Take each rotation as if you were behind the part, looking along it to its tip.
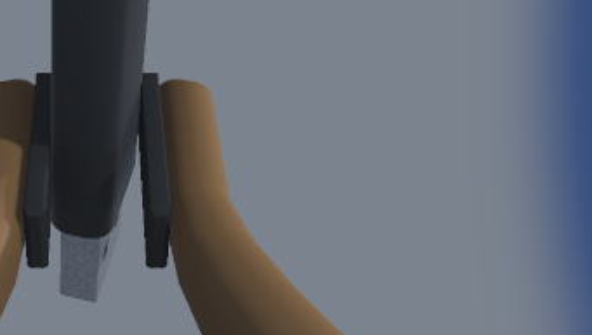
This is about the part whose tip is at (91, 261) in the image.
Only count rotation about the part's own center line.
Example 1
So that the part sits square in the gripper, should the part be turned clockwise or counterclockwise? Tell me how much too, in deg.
counterclockwise, 15.1°
